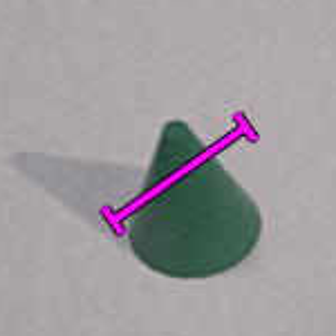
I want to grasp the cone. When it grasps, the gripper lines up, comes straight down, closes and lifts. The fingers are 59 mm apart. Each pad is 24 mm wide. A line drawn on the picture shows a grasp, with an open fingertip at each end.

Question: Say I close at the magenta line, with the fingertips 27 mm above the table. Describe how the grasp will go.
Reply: It's held firmly, and lifts cleanly.
